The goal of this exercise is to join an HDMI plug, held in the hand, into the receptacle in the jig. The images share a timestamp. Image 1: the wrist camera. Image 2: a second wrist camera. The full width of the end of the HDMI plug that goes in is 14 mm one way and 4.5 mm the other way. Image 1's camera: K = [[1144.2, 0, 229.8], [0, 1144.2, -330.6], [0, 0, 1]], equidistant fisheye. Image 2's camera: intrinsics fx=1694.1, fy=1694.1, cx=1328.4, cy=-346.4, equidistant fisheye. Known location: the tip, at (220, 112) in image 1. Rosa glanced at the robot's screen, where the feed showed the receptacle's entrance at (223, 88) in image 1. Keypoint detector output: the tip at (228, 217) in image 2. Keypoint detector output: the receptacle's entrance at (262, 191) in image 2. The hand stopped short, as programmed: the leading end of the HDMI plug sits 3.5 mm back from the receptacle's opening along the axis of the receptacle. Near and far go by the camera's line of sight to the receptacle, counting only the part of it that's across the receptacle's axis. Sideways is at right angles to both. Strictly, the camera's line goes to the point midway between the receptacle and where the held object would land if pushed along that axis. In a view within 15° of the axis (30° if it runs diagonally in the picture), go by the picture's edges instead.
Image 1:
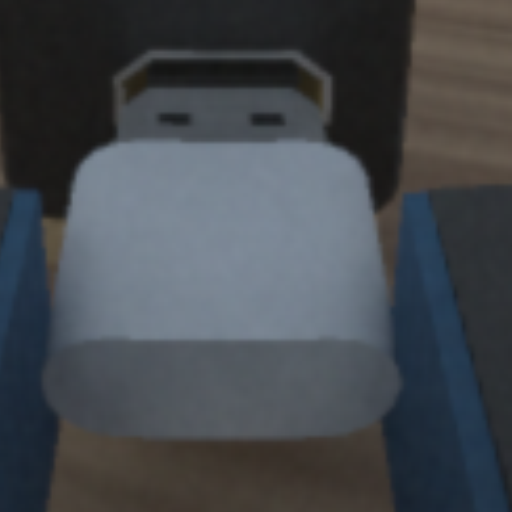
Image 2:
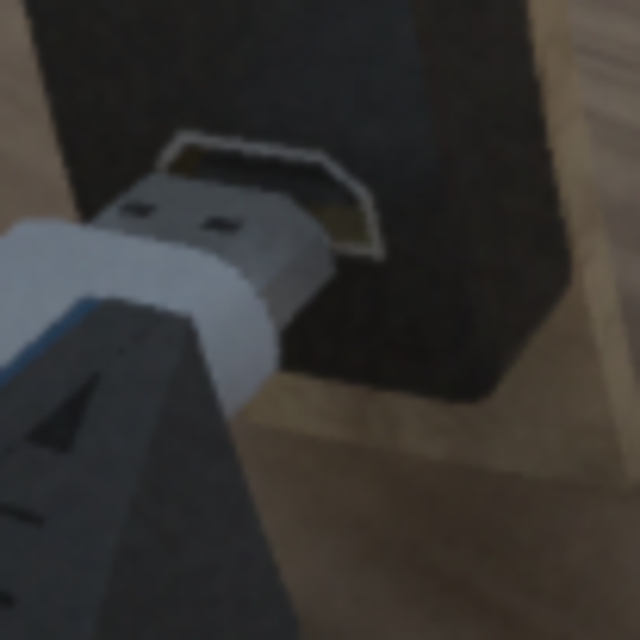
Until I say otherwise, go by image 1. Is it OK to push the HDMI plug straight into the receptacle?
Yes. It's lined up and straight, so guide it straight in.
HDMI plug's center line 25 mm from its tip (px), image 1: (221, 363)
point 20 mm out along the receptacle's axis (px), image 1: (223, 264)
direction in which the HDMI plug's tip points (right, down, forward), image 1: [-0.01, -0.19, 0.98]
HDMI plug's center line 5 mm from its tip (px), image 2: (181, 260)
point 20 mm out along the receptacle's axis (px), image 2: (64, 372)
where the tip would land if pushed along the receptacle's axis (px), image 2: (259, 189)
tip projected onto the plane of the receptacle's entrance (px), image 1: (220, 87)
